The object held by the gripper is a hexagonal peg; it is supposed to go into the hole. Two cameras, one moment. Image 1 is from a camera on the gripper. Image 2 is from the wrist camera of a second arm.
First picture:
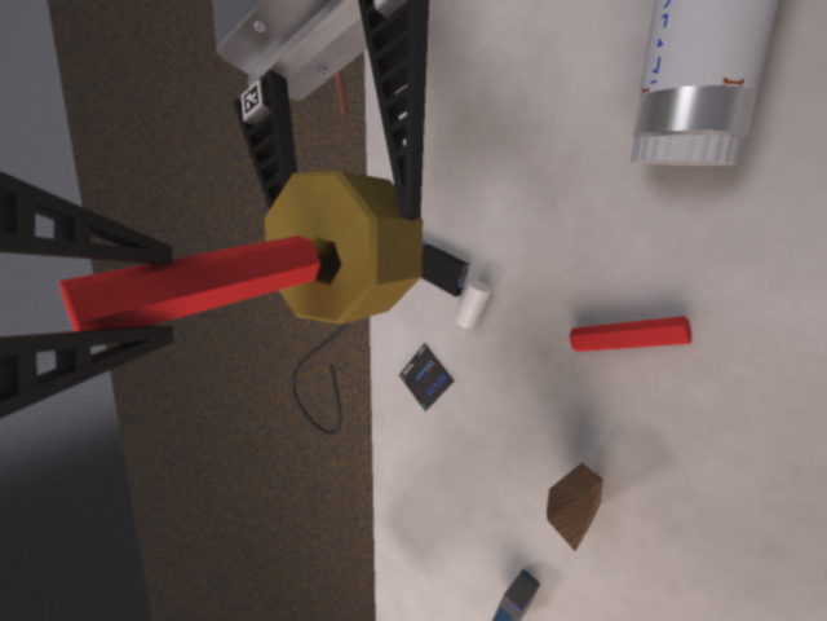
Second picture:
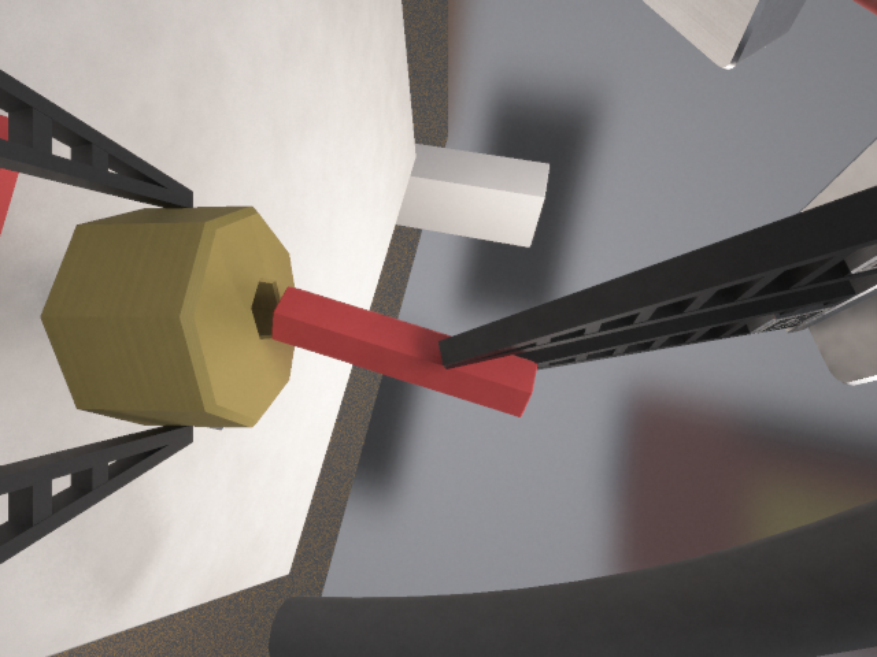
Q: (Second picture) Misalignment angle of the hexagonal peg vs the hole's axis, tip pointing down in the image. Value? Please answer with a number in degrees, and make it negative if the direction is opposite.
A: -17.3
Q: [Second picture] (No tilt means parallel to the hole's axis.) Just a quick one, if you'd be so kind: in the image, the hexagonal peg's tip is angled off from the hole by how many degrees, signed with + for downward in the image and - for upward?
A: -17.3°
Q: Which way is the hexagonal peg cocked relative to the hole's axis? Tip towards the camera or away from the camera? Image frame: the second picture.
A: Towards
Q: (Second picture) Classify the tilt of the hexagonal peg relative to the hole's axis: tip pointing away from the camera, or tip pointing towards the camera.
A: Towards
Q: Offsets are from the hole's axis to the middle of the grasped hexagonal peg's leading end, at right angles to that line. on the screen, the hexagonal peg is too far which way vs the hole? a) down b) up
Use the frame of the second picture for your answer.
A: a
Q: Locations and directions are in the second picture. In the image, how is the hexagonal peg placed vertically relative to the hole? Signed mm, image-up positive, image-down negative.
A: -1 mm
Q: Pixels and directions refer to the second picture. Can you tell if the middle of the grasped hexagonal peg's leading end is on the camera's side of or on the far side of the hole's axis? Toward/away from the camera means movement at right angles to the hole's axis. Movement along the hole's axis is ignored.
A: Camera's side
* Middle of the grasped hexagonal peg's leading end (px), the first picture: (307, 257)
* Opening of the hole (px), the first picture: (322, 260)
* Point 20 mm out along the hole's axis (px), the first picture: (281, 263)
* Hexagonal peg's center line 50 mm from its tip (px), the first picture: (161, 291)
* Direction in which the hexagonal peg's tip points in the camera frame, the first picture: [0.71, -0.26, 0.65]
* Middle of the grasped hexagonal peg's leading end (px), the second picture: (284, 312)
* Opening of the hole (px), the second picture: (268, 308)
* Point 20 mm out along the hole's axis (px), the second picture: (335, 308)
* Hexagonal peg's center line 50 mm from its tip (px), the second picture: (451, 364)
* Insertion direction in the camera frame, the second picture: [-1.00, 0.00, 0.09]
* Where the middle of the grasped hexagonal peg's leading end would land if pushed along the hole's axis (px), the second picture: (265, 312)
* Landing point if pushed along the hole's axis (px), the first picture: (318, 256)
